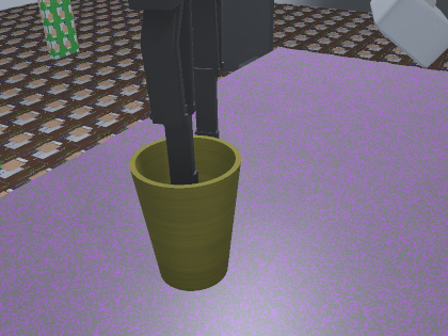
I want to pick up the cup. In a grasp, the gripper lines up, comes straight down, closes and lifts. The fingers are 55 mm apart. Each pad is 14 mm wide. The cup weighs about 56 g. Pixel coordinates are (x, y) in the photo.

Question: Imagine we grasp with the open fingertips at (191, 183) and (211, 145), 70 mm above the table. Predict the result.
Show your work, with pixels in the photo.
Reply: Way in: clear.
The fingers overlap it by 19 mm from their tips.
Width at the pads: 6 mm
Once gripped, the pads press on it about 10° from head-on.
Weight: about 56 g
Center of mass: (190, 219), 32 mm horizontally from the middle of where it's gripped
The pads can hold that.
Answer: It's held firmly, and lifts cleanly.
